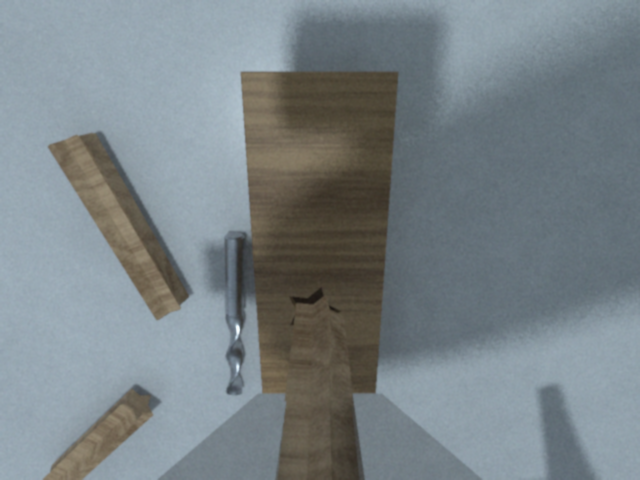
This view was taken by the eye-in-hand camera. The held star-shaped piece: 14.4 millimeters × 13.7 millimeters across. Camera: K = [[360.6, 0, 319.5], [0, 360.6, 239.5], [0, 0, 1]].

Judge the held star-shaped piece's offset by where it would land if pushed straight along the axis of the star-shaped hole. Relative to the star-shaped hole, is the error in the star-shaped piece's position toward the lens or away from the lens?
Toward the lens

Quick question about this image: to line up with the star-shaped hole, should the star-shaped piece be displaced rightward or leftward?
It should be displaced leftward.

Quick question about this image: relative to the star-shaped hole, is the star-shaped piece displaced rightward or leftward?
It's displaced rightward.

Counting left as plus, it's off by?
-1.7 mm
